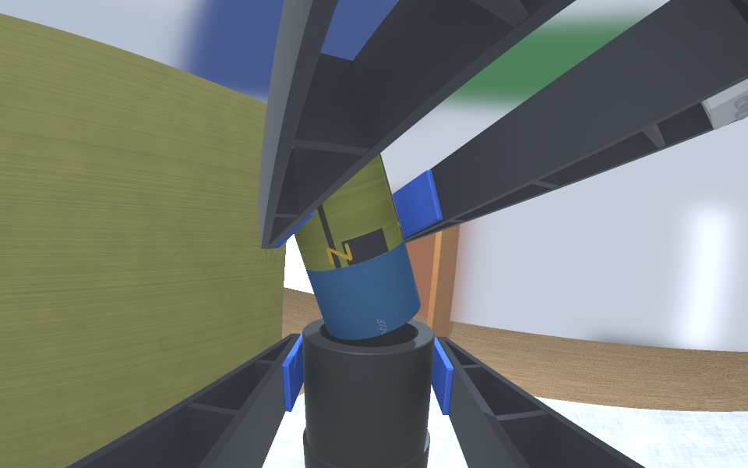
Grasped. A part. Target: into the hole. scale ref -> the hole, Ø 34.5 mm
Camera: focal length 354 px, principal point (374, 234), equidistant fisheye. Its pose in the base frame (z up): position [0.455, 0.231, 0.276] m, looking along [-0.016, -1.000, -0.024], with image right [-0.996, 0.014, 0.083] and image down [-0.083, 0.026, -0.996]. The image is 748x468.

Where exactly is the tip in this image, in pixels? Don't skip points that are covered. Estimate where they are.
(373, 314)
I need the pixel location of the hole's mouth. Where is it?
(368, 330)
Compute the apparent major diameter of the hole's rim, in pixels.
100 px
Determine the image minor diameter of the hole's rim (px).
30 px
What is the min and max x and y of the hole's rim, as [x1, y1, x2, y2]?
[318, 317, 418, 347]
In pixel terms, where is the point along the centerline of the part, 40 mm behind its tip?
(338, 200)
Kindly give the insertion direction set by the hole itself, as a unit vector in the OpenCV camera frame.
[-0.02, 1.00, 0.03]
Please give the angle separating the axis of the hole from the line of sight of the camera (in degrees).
73 degrees
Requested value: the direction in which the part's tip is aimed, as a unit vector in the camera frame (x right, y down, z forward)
[0.27, 0.94, 0.20]
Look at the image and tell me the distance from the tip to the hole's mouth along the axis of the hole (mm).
6.1 mm
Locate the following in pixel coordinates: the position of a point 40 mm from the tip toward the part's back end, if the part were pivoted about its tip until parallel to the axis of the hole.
(376, 195)
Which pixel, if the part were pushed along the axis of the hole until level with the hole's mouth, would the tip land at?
(373, 331)
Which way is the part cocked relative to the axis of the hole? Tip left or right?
Right
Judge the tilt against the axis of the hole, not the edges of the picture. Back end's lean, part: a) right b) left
b
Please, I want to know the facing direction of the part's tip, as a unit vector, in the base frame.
[-0.35, -0.17, -0.92]
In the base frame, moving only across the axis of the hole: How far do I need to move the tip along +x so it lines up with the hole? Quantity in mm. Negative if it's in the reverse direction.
1.5
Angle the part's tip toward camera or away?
toward
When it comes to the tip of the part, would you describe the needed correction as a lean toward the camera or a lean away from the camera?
Toward
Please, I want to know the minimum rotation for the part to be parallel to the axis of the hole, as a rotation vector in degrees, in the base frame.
[10, -17, 0]
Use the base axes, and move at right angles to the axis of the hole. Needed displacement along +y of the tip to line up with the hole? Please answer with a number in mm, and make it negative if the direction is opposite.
-1.7
